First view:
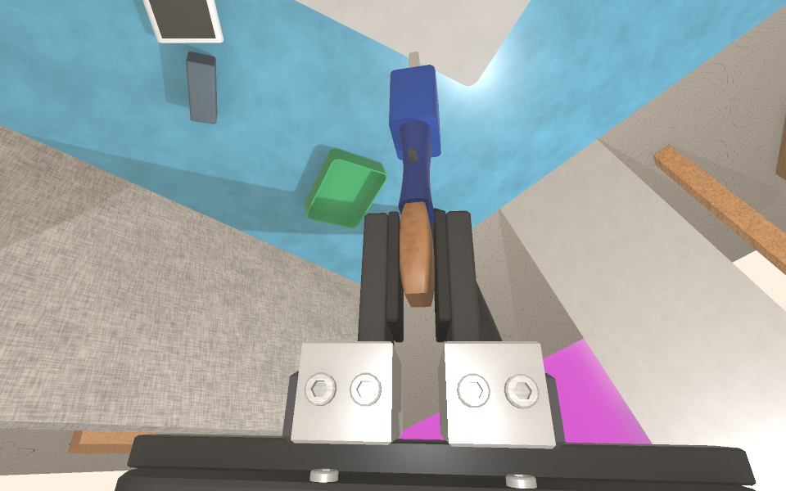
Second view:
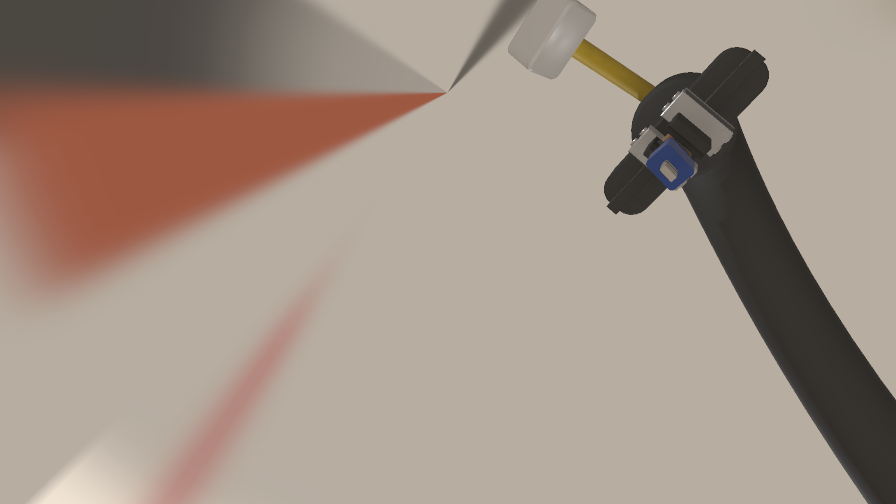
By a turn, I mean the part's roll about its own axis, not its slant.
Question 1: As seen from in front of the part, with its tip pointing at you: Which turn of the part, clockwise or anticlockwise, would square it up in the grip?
anticlockwise
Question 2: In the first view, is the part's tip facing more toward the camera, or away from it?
away
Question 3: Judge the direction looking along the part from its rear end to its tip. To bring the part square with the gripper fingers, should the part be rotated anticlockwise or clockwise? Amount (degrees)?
6° clockwise
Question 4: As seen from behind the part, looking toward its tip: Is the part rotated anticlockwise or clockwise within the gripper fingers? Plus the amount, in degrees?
6° anticlockwise
